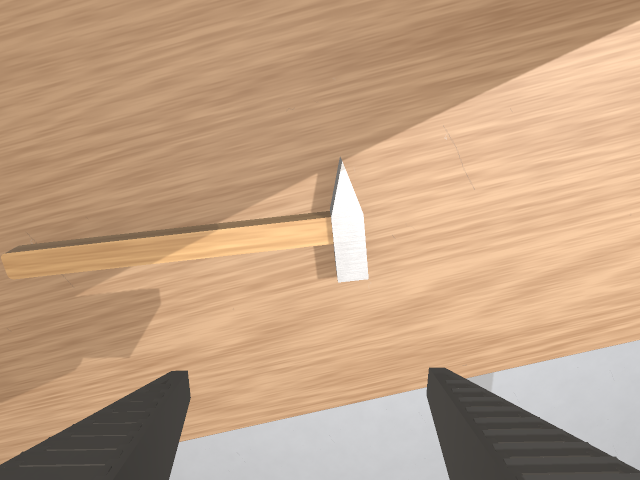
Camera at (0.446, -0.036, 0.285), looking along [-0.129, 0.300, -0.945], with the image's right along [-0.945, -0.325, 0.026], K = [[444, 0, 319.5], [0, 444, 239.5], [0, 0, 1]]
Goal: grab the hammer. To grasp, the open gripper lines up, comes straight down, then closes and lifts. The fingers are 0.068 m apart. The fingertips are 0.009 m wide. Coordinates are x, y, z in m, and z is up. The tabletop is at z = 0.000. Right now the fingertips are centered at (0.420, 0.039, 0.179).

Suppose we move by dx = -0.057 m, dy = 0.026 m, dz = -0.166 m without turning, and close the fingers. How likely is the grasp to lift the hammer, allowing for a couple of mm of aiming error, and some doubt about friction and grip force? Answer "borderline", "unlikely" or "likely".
borderline

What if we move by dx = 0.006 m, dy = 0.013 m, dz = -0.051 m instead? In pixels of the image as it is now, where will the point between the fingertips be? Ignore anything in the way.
(285, 324)

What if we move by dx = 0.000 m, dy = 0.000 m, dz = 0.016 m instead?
(310, 421)
